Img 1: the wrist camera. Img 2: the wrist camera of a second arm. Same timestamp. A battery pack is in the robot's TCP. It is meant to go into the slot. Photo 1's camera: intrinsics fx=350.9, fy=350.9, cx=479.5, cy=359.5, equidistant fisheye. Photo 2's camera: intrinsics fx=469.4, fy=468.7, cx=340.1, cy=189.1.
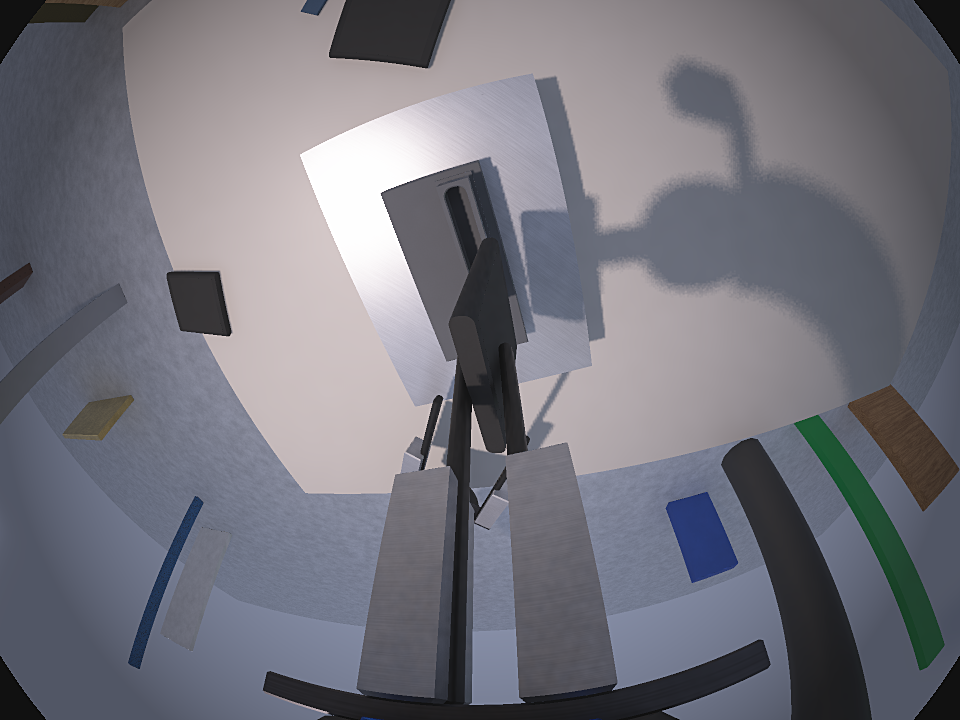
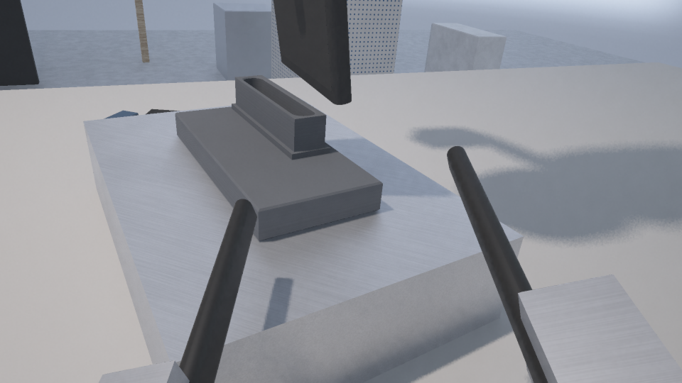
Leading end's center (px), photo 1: [500, 299]
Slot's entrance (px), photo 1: [473, 250]
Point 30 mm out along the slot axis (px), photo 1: [472, 269]
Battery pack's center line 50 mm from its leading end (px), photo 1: [488, 359]
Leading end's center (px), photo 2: [313, 79]
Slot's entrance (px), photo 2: [276, 94]
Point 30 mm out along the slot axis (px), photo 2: [276, 34]
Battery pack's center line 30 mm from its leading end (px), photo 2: [306, 14]
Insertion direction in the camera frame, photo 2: [-0.07, 0.88, 0.46]
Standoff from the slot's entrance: 13.8 mm
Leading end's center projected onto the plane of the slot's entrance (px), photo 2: [311, 107]
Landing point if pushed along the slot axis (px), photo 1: [499, 288]

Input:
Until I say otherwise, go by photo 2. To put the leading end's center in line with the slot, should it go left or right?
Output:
Left

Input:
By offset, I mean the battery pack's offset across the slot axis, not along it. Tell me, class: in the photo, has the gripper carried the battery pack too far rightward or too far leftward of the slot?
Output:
It has carried it too far rightward.

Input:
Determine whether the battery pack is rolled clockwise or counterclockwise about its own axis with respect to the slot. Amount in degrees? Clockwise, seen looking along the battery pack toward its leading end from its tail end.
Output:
Clockwise, 5°

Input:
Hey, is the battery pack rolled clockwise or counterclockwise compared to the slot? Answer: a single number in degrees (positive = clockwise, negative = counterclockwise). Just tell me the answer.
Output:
5

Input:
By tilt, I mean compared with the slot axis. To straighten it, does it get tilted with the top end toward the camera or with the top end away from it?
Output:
Top away

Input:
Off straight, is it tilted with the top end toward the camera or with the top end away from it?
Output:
Top toward

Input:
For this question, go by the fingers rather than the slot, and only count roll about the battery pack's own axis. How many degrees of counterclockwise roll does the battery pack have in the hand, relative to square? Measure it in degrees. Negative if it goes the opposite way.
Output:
-5

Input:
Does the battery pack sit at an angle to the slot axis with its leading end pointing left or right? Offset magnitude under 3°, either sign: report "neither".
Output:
Right

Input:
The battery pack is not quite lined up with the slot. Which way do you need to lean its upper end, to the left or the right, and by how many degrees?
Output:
To the right, 8°

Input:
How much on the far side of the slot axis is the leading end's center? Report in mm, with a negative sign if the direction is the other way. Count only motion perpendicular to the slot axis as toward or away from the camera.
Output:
-19.3

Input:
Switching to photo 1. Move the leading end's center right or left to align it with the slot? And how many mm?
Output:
Left, 12.3 mm

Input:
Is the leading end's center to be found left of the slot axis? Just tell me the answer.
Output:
No
